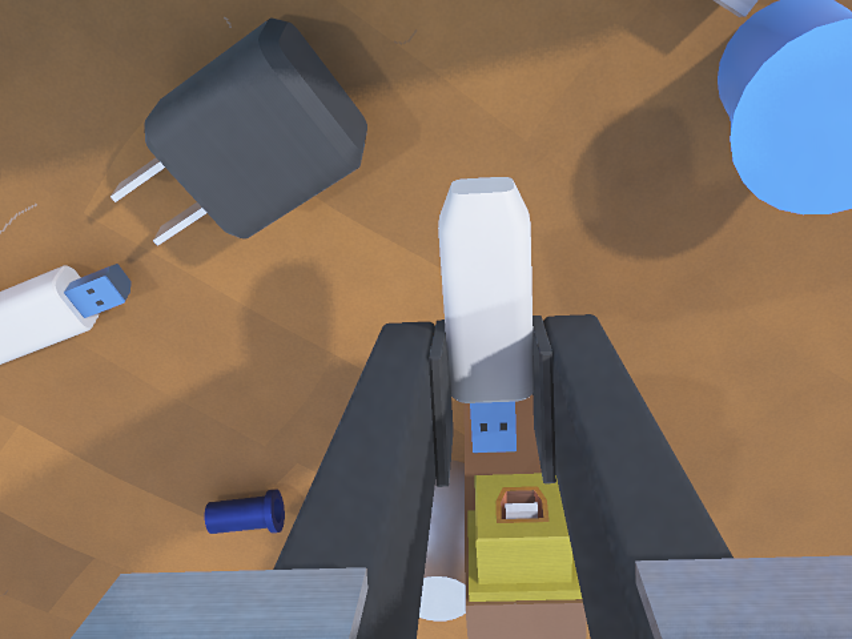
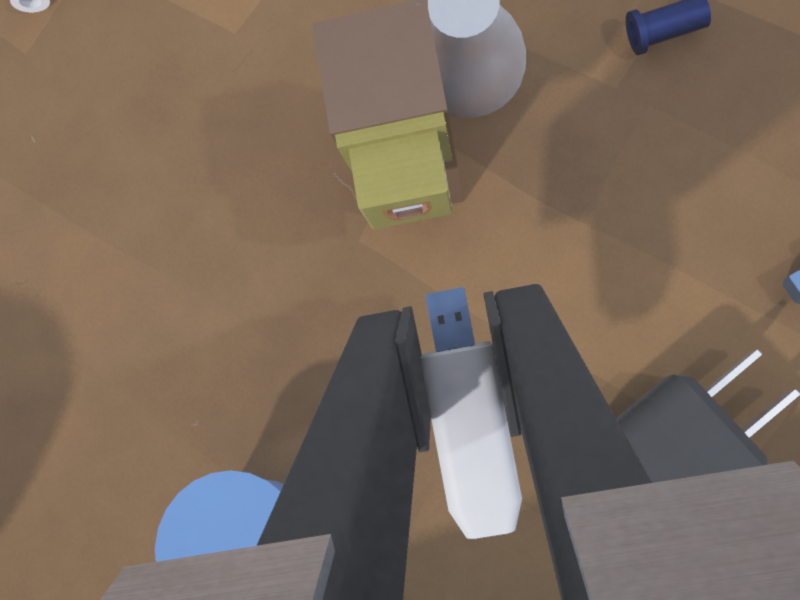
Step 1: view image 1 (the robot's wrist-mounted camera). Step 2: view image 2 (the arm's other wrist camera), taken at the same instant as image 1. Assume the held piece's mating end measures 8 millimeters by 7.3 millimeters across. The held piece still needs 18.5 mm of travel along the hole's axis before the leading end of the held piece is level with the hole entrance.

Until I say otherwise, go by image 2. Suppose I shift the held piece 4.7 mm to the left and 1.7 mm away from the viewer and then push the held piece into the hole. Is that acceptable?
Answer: No. Swing the held piece's rear end 8° toward the viewer, pivoting on its leading end. Then make that move, and push it straight in.

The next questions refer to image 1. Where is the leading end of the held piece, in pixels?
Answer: (494, 441)

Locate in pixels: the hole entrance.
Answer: (521, 504)

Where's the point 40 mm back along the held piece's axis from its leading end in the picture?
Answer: (485, 242)

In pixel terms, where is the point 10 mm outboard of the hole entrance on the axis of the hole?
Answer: (520, 468)

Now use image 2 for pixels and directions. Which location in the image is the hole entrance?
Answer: (408, 211)

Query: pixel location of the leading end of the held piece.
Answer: (445, 290)

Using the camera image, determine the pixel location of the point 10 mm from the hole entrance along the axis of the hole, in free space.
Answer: (416, 256)

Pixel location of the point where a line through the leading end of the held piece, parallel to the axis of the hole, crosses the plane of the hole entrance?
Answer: (429, 205)

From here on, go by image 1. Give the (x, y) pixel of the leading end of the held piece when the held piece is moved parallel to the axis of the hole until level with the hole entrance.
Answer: (497, 510)
